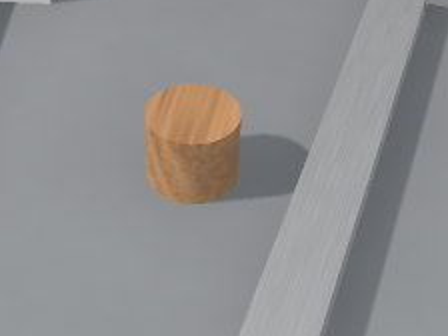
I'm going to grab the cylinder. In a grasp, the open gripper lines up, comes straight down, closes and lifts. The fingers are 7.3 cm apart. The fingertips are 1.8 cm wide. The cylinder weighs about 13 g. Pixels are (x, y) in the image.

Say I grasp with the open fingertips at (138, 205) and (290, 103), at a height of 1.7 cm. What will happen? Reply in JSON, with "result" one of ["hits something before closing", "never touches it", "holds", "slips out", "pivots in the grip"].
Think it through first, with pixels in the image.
Way in: clear.
The fingers overlap it by 1.0 cm from their tips.
Width at the pads: 3.1 cm
Once gripped, the pads press on it about 10° from head-on.
Weight: about 13 g
Center of mass: (192, 143), 1.0 cm horizontally from the middle of where it's gripped
The pads can hold that.
Answer: {"result": "holds"}
